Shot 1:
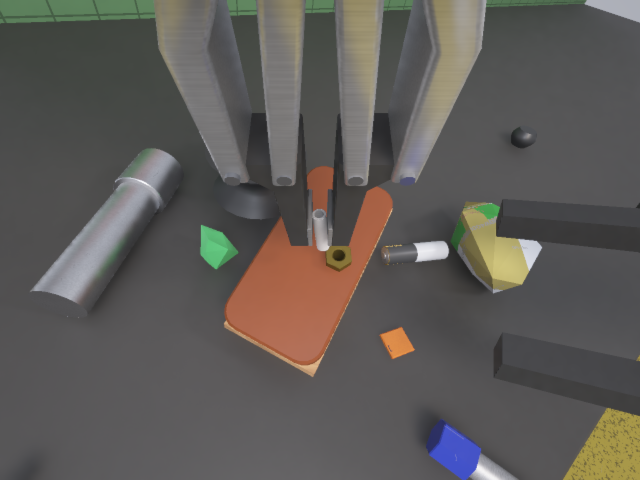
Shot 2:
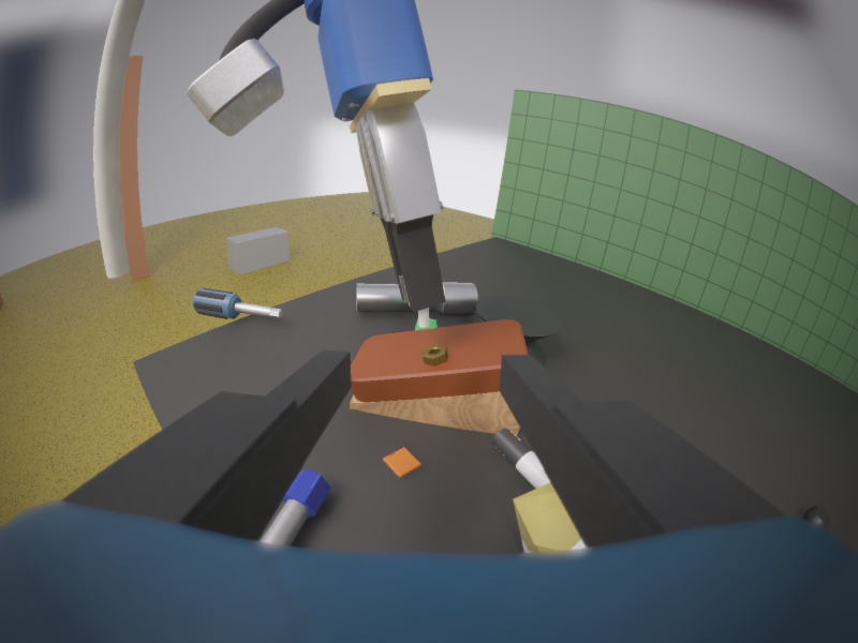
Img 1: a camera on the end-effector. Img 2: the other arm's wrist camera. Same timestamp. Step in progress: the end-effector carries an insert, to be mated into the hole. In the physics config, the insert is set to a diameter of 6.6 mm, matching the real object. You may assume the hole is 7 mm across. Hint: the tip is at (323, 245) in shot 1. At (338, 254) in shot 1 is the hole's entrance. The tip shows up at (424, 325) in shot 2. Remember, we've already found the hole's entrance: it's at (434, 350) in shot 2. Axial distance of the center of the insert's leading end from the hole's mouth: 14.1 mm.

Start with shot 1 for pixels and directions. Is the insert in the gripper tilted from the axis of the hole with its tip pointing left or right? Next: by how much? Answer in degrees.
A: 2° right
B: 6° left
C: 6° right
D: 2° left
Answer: C

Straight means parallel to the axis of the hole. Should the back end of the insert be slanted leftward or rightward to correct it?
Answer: It should be slanted rightward.

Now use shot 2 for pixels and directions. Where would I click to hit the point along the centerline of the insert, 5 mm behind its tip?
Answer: (423, 318)

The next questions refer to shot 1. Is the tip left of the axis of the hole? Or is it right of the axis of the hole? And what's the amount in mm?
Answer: Left, 8.8 mm

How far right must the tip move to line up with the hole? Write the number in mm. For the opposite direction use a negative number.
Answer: 8.8

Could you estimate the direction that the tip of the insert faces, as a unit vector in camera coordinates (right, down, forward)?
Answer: [0.08, 0.56, 0.82]

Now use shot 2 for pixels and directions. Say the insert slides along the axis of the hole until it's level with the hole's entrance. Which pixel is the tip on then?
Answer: (428, 345)

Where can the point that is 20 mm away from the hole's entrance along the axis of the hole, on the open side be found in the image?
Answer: (427, 322)

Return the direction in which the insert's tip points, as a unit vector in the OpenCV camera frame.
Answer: [0.05, 0.95, 0.31]

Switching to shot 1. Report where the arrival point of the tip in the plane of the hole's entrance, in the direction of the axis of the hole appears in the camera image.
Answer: (322, 255)

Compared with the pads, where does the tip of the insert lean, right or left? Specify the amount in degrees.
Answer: Right, 5°

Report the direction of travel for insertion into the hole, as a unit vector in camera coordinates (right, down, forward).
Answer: [0.00, 0.40, 0.92]

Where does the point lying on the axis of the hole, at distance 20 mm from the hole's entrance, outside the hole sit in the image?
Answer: (340, 240)

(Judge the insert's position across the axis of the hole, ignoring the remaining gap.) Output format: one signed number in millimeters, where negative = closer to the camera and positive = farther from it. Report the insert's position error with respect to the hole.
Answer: -1.3

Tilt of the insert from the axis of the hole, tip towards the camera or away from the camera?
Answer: Towards
